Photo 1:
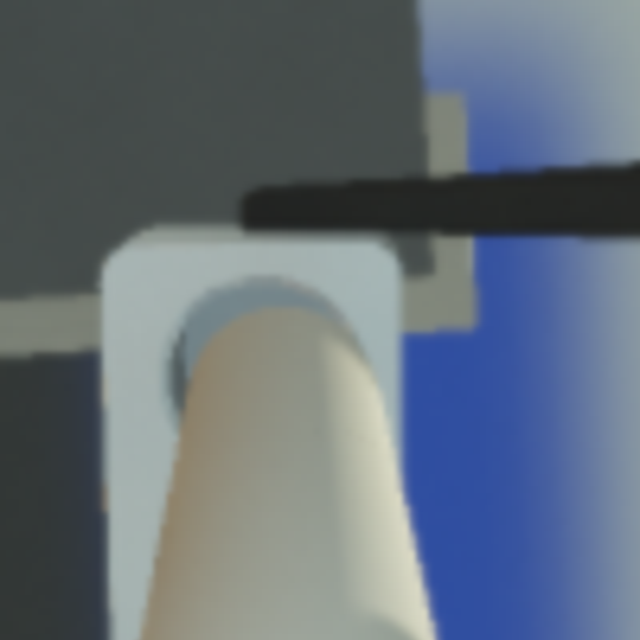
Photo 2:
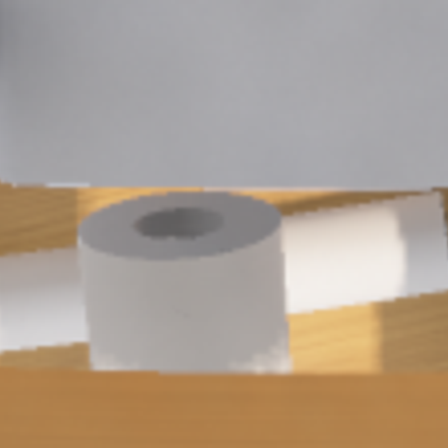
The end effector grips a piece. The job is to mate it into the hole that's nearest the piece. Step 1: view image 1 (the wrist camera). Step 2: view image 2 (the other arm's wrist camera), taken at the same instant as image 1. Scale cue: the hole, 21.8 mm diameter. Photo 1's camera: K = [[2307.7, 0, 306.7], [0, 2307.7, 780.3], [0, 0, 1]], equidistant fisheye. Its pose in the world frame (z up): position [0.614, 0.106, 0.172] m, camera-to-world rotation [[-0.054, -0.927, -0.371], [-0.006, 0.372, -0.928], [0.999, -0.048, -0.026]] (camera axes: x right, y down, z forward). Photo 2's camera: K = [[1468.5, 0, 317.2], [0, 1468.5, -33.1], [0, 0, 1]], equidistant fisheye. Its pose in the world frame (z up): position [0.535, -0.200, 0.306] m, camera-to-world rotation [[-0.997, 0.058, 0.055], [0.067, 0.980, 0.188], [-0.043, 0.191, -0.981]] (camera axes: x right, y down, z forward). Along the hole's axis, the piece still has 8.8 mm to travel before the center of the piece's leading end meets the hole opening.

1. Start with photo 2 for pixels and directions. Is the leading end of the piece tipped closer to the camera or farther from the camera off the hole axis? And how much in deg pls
farther, 2.3 deg
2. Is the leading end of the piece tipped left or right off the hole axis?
left
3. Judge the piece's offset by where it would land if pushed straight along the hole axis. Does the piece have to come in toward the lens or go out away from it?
out
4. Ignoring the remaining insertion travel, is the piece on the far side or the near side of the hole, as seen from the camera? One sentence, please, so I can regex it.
It is on the near side.
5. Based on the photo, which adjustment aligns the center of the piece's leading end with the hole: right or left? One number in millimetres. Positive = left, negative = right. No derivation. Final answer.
+1.0
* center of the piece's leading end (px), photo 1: (283, 400)
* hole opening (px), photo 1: (262, 378)
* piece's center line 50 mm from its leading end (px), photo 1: (284, 507)
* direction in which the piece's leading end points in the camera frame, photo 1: [-0.01, -0.35, 0.94]
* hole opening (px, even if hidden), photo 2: (167, 134)
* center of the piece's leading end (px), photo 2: (179, 223)
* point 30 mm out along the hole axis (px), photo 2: (176, 390)
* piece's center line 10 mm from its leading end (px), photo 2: (186, 311)
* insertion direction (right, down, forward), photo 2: [0.00, -0.98, -0.20]
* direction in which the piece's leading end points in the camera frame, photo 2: [-0.05, -0.98, -0.17]
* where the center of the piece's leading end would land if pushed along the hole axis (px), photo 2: (177, 143)
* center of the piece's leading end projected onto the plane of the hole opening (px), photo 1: (285, 389)
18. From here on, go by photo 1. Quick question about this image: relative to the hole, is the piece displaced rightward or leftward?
It's displaced rightward.
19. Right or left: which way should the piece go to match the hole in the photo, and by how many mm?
Left, 2.7 mm
